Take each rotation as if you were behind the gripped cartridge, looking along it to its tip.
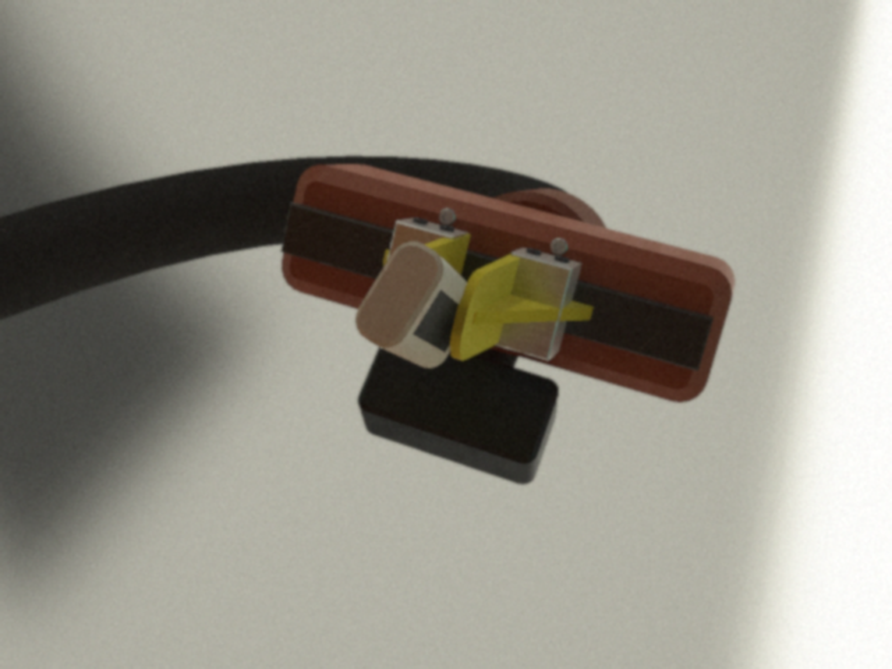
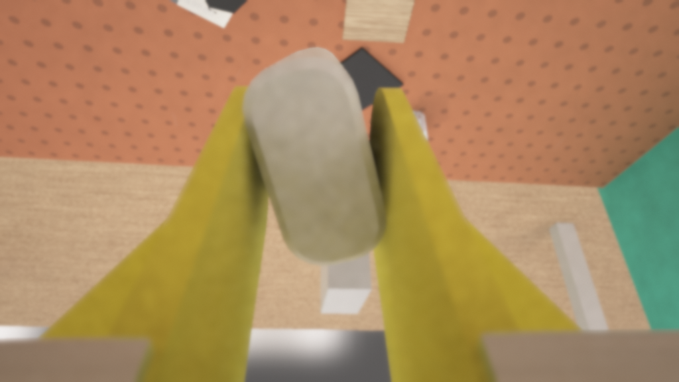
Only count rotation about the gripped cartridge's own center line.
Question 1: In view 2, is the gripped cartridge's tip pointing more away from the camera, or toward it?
away

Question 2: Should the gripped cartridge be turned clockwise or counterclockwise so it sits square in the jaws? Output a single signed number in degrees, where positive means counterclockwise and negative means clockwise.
-15

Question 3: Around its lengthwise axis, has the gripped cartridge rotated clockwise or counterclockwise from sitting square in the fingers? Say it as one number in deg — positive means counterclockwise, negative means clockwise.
15
